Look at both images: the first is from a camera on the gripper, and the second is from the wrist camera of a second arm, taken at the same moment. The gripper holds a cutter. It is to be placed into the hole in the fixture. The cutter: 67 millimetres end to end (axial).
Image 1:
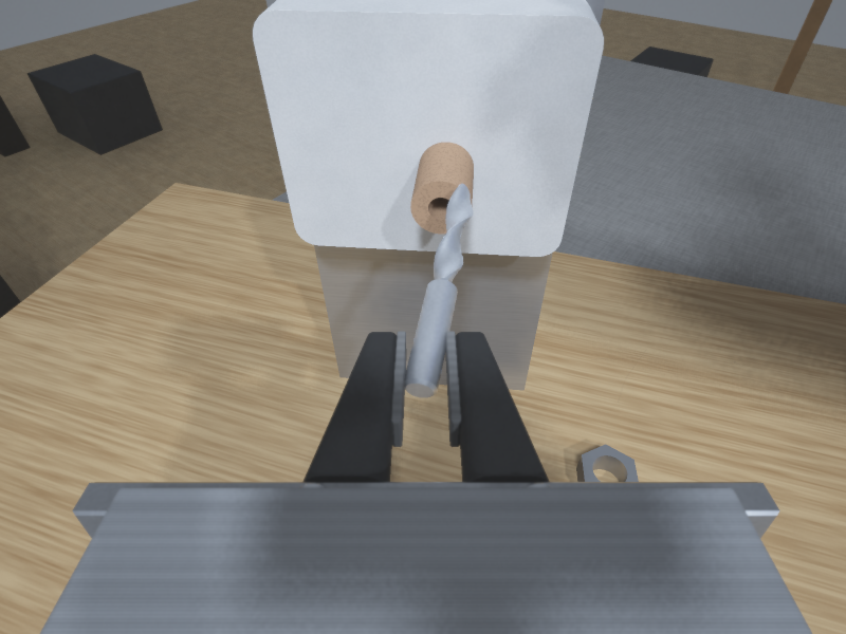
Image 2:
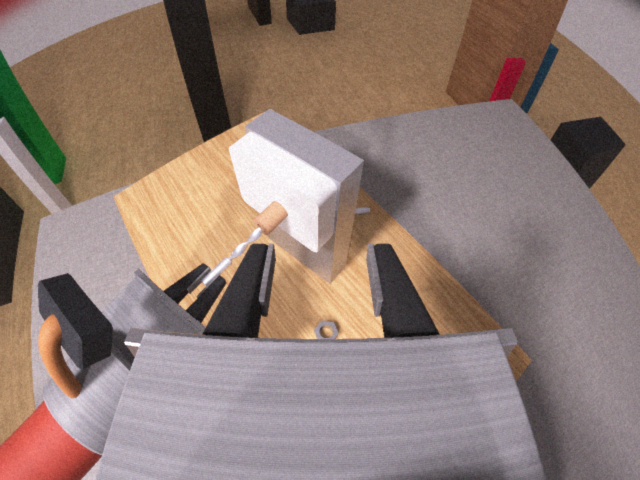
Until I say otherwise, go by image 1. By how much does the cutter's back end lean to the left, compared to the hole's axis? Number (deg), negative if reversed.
5

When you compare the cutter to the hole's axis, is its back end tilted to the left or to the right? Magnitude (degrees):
left, 5 degrees

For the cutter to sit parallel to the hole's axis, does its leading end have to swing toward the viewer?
no

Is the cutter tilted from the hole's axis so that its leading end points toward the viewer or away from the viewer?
toward

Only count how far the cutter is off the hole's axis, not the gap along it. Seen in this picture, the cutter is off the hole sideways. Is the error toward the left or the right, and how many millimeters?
Toward the right, 6.5 mm

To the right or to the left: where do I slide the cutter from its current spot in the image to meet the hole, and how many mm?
To the left, 6.5 mm

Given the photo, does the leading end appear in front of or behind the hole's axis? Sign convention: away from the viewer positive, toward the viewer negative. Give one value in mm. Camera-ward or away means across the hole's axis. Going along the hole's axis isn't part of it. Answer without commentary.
-9.3

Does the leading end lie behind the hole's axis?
no

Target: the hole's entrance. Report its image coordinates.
(441, 208)

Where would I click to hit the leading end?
(464, 194)

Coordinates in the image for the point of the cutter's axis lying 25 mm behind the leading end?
(450, 254)

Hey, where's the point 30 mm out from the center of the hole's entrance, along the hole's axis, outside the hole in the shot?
(433, 268)

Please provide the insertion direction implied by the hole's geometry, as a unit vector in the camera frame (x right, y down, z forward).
[0.09, -0.70, 0.71]

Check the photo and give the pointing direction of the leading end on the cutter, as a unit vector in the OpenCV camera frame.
[0.19, -0.78, 0.59]

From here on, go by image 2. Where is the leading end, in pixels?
(260, 230)

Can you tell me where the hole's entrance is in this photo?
(260, 227)

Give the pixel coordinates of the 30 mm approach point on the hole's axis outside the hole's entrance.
(237, 250)

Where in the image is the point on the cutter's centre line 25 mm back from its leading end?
(239, 250)

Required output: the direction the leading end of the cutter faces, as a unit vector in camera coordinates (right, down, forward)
[0.70, -0.67, 0.25]

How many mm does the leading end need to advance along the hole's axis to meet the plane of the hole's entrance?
5.4 mm

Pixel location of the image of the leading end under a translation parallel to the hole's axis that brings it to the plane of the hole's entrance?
(265, 226)

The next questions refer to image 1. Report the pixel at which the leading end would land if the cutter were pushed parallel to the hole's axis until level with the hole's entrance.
(464, 184)

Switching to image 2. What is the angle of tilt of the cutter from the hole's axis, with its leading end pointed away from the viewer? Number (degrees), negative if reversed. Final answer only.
-10

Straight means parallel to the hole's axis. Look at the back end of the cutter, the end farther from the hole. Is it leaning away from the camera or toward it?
Away
